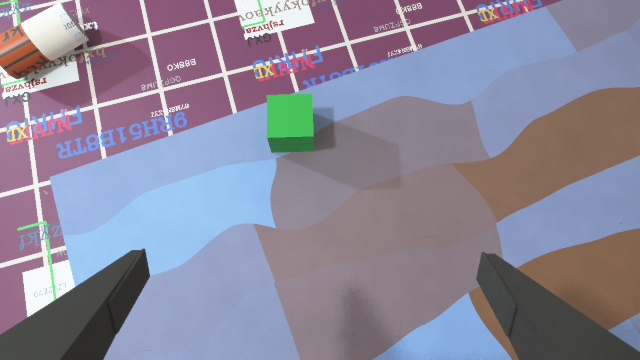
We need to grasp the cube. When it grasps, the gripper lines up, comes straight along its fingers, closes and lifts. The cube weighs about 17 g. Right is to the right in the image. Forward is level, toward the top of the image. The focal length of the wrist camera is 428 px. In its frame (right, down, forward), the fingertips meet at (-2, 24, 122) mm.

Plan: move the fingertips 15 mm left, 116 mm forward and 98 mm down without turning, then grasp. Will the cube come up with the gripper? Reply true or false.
false

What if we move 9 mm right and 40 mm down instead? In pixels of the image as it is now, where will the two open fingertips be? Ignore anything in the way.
(212, 270) and (462, 272)

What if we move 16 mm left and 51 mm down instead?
(155, 271) and (391, 273)

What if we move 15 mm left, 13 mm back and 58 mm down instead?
(162, 305) and (393, 307)

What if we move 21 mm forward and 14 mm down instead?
(171, 200) and (456, 203)

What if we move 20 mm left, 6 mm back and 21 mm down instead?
(109, 287) and (397, 289)

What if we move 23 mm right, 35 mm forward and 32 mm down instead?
(251, 173) and (499, 176)

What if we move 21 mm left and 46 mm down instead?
(138, 271) and (381, 273)
